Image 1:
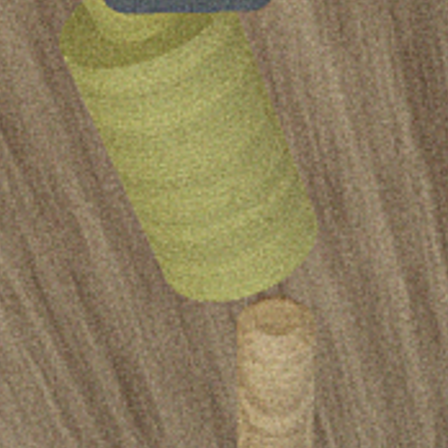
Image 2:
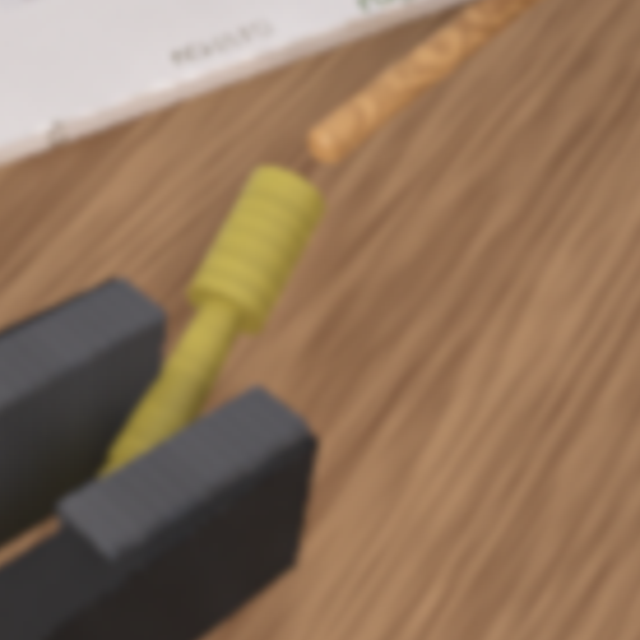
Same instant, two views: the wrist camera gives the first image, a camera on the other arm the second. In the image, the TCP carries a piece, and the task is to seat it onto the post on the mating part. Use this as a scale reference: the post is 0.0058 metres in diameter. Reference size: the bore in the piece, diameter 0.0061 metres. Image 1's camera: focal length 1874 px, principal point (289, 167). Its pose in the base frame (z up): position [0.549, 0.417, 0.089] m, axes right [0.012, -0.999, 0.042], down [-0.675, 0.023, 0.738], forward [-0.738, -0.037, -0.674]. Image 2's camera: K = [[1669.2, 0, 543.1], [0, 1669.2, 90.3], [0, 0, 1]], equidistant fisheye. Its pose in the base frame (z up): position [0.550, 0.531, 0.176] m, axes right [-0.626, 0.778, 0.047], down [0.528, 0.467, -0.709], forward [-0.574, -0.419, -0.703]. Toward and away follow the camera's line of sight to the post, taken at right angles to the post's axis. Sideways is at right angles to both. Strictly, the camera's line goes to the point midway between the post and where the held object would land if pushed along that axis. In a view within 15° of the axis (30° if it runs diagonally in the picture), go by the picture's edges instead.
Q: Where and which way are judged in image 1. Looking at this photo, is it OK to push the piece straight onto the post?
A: No. Swing the piece's rear end 18 degrees right and 11 degrees towards the camera, pivoting on its leading end. Shift the piece 2.5 mm right. Then push it straight on.
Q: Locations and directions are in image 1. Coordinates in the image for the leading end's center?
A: (241, 248)
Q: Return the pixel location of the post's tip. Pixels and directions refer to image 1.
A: (276, 317)
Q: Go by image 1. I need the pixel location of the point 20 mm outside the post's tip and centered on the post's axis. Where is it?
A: (278, 127)
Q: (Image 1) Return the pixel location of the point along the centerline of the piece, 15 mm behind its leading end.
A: (169, 78)
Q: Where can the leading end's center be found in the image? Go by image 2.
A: (290, 190)
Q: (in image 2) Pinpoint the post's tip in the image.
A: (318, 150)
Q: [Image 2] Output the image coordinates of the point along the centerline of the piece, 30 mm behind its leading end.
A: (190, 373)
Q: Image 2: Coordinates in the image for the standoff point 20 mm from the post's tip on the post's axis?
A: (215, 231)
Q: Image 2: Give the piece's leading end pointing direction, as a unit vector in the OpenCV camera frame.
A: [0.36, -0.76, 0.53]
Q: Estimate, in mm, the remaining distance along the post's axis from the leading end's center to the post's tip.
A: 8.1 mm
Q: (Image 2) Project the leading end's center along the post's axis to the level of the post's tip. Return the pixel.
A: (330, 158)
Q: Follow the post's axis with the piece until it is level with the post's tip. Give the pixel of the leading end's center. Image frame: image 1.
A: (242, 319)
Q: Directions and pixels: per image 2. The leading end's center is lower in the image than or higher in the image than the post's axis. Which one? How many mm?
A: Lower, 2.0 mm
